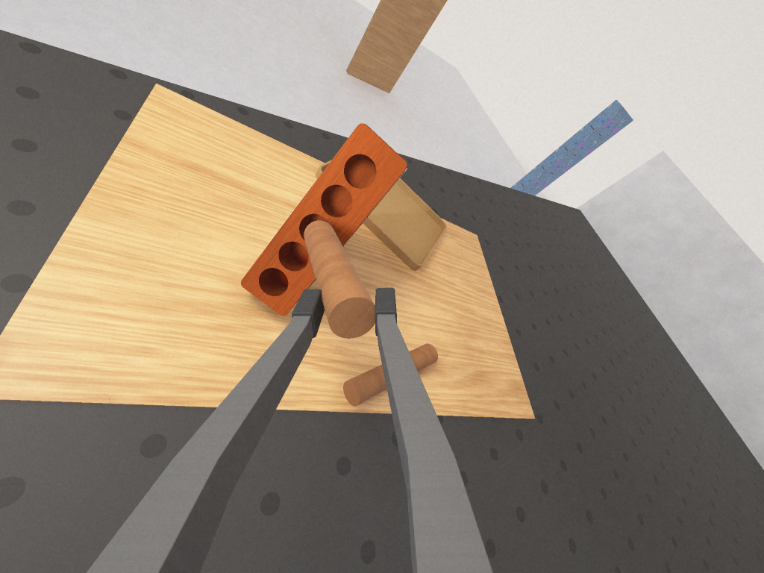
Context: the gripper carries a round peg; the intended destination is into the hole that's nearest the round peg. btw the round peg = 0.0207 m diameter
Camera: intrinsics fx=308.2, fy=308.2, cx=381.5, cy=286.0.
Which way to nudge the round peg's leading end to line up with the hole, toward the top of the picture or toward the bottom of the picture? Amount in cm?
up, 0.31 cm
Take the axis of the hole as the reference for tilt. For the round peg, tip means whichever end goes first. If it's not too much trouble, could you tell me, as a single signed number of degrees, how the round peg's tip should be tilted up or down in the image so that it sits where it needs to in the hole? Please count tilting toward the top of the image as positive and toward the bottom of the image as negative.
-14°
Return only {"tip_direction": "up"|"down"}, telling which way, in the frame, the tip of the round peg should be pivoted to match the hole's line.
{"tip_direction": "down"}
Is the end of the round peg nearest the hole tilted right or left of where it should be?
left
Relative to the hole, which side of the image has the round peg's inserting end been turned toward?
Left
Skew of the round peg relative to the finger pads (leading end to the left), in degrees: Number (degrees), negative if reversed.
18
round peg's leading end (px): (319, 235)
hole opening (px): (314, 229)
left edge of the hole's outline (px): (299, 229)
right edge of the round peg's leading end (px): (334, 233)
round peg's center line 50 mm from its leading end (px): (332, 266)
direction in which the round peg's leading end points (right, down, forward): [-0.31, -0.48, 0.82]
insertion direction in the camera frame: [0.00, -0.27, 0.96]
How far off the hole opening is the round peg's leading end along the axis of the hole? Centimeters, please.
Unclear when looking along the axis: about 0.00 to 1.20 cm. A look from the side would help.
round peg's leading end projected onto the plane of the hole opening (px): (321, 234)
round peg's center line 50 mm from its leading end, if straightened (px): (300, 245)
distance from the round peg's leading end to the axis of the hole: 0.55 cm
